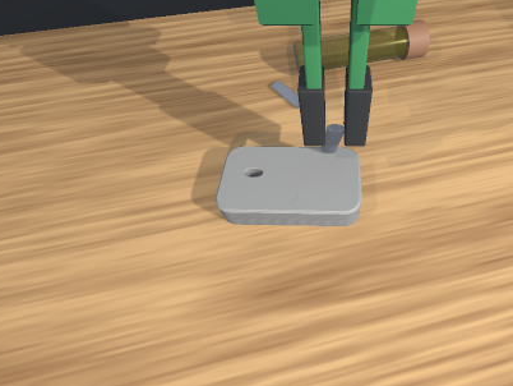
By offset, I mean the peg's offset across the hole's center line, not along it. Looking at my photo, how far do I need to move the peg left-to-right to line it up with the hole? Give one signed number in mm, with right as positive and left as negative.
-38.4 mm
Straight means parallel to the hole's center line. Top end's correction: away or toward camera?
away
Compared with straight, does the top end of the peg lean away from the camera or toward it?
toward
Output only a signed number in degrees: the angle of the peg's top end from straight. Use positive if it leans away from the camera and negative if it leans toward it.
-18
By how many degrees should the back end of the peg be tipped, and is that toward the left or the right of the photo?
4°, toward the left.
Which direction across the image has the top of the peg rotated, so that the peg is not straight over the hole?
Right
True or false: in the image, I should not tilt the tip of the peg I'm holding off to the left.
True
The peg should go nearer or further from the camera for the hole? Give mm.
Nearer, 4.2 mm.
